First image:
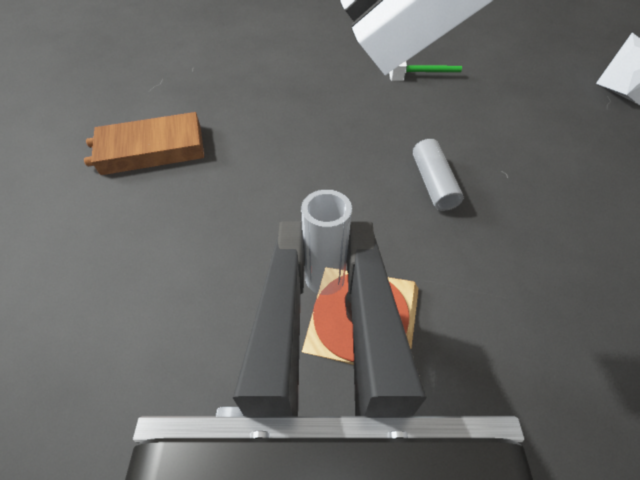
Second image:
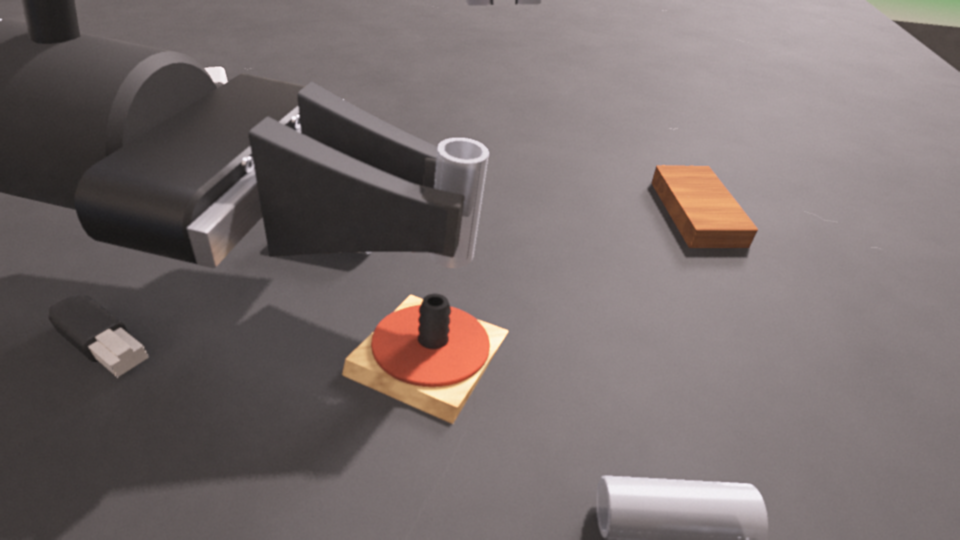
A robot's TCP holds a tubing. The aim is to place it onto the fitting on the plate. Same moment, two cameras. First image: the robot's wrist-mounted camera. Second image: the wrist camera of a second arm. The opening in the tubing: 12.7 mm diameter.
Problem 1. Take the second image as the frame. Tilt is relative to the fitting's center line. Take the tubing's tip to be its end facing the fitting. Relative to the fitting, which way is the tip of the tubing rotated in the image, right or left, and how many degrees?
Left, 2 degrees
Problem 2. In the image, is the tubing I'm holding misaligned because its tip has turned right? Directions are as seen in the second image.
No
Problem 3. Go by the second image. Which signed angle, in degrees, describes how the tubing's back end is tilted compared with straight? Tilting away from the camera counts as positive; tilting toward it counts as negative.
-7°
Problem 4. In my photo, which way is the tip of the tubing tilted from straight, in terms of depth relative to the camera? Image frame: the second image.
Away from the camera
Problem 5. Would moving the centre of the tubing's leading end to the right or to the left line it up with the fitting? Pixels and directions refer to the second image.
Left
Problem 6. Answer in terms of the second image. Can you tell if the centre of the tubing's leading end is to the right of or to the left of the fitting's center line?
Right
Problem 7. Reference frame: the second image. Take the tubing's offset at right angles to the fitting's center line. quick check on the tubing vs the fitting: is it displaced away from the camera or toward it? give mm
away from the camera, 12 mm
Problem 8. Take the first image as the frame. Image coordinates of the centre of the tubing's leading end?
[325, 278]
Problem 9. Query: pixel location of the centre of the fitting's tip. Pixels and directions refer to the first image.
[357, 295]
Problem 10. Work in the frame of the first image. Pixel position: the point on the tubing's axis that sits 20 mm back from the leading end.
[325, 249]
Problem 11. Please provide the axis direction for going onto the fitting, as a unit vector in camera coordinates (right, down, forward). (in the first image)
[0.11, 0.57, 0.81]
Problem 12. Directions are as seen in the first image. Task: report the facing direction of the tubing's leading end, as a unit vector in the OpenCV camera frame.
[0.00, 0.62, 0.79]
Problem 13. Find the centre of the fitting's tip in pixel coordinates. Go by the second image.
[435, 301]
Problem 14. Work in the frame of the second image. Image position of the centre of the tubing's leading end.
[451, 254]
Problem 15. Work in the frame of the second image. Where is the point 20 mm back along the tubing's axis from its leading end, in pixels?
[456, 210]
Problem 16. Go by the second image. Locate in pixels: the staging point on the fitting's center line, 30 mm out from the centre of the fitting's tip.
[439, 230]
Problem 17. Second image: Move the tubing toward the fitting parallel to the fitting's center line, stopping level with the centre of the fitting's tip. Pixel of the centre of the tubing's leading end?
[449, 282]
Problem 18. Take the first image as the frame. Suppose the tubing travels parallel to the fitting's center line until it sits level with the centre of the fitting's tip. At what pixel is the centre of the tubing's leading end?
[328, 292]
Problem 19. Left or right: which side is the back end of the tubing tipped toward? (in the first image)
Right
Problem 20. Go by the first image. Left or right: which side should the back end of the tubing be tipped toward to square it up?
Left
